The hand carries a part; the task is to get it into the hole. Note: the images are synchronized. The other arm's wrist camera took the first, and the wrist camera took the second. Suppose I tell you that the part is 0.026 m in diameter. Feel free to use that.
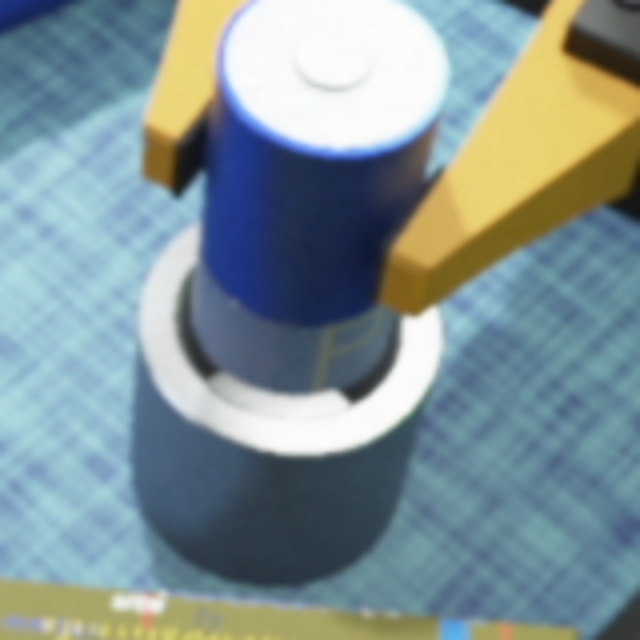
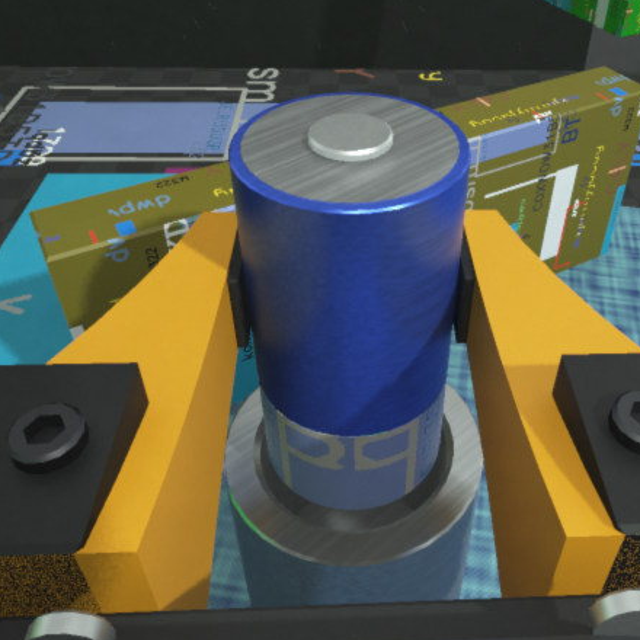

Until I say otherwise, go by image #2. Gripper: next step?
It's lined up and straight, so push it straight in.
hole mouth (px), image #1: (289, 320)
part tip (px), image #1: (290, 313)
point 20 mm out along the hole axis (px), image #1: (304, 230)
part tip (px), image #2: (354, 435)
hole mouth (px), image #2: (354, 441)
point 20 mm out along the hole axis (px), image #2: (353, 349)
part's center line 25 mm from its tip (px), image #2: (352, 313)
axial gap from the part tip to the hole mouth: 1.7 mm
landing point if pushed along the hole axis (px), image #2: (354, 441)
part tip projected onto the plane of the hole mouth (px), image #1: (289, 320)
